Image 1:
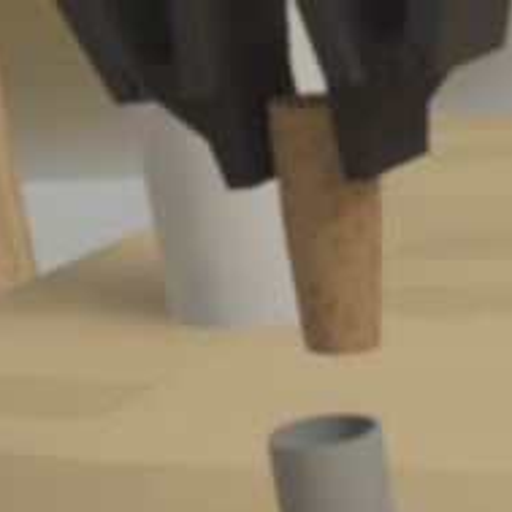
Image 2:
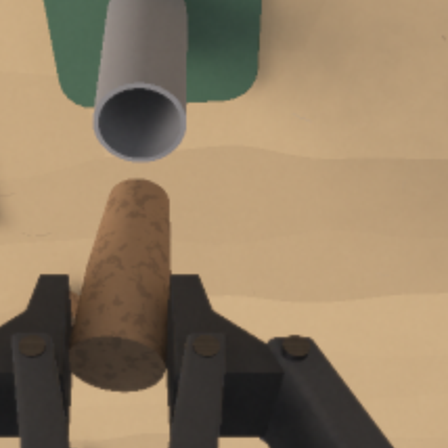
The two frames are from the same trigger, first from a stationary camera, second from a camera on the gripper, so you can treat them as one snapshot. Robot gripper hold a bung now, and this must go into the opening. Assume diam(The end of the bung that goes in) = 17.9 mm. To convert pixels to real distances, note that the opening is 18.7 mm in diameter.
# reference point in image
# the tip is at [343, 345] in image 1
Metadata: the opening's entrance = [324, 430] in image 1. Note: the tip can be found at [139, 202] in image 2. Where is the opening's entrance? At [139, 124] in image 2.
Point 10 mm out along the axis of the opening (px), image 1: [315, 377]
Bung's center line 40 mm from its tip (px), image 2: [118, 345]
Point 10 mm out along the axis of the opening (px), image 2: [137, 153]
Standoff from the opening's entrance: 12.7 mm
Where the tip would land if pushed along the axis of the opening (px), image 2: [141, 165]
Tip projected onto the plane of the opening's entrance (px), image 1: [353, 411]
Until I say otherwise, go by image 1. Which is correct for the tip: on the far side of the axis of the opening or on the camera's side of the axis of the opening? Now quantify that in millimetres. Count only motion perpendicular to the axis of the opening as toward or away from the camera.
Far side, 9.8 mm
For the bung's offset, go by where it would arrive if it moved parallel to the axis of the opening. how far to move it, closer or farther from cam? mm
closer, 9.8 mm
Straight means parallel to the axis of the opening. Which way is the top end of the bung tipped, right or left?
It's tipped right.
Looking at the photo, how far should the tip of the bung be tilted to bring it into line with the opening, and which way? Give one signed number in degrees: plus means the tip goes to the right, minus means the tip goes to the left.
4°
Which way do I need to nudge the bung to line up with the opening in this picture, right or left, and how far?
Left, 5.9 mm
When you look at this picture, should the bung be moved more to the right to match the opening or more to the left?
left
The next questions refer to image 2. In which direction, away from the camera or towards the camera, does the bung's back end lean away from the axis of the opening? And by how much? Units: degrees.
Away, 2°
